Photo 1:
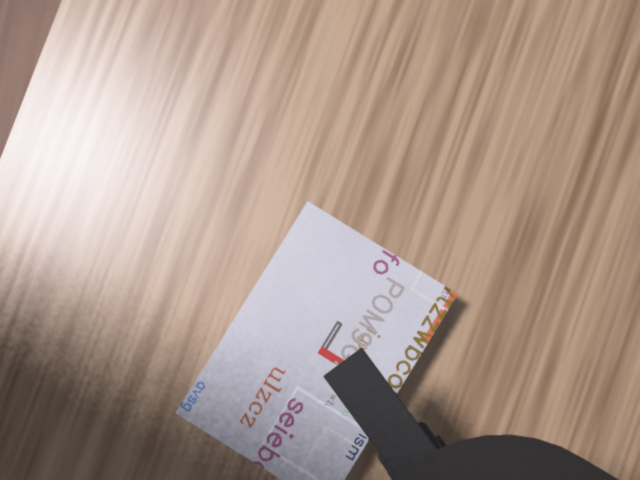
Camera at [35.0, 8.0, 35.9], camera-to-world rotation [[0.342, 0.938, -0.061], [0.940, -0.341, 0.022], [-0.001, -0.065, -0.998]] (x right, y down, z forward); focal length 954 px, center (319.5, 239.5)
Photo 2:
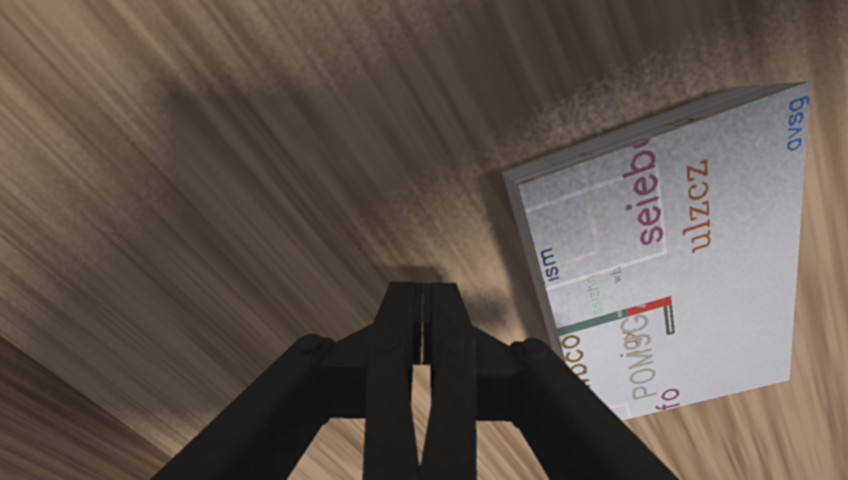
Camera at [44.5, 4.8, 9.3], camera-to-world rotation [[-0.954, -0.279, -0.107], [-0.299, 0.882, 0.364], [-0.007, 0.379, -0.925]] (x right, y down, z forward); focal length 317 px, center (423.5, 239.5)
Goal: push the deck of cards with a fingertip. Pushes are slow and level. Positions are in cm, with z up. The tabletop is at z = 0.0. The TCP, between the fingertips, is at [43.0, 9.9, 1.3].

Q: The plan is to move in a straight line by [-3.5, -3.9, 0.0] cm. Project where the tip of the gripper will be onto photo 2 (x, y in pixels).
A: [594, 216]

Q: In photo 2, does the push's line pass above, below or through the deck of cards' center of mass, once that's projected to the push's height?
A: Above it

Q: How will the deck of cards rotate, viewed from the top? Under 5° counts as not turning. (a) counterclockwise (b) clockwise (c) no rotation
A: b

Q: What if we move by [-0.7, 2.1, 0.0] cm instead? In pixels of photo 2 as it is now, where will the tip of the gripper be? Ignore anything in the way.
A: [425, 361]
